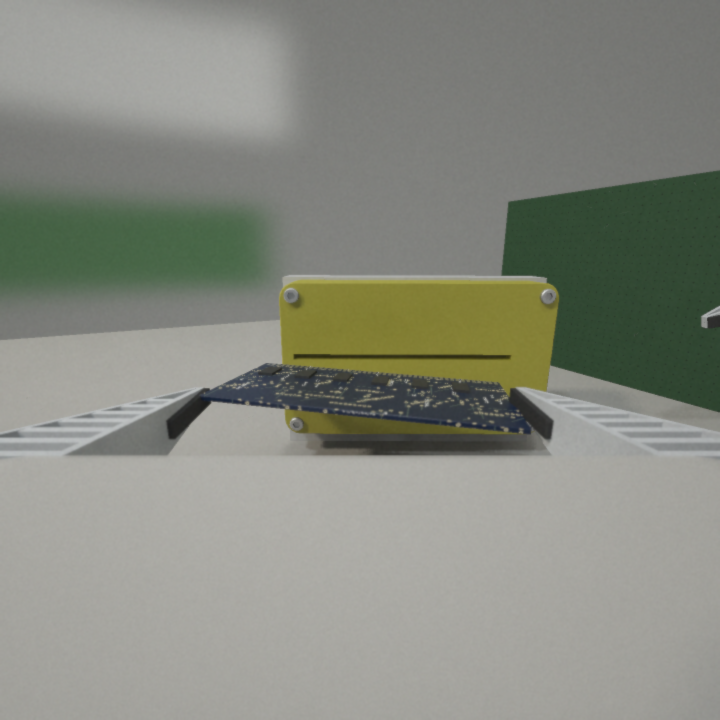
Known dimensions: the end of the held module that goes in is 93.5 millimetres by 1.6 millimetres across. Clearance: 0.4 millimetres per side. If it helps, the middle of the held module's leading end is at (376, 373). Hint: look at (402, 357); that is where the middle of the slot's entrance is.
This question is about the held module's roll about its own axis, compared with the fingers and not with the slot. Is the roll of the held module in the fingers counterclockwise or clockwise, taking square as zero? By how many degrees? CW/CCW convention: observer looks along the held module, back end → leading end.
3° clockwise
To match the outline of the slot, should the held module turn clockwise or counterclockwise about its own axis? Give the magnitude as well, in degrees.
2° counterclockwise
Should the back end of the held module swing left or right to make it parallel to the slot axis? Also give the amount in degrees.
9° right
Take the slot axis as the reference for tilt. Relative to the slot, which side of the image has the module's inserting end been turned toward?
Right
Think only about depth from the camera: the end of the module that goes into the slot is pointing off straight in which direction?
Away from the camera
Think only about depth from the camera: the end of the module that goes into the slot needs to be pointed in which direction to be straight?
Toward the camera
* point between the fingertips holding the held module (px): (360, 395)
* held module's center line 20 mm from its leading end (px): (369, 386)
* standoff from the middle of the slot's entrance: 14.1 mm
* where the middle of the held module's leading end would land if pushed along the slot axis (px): (375, 364)
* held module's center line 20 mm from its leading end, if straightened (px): (379, 390)
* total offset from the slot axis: 12.0 mm
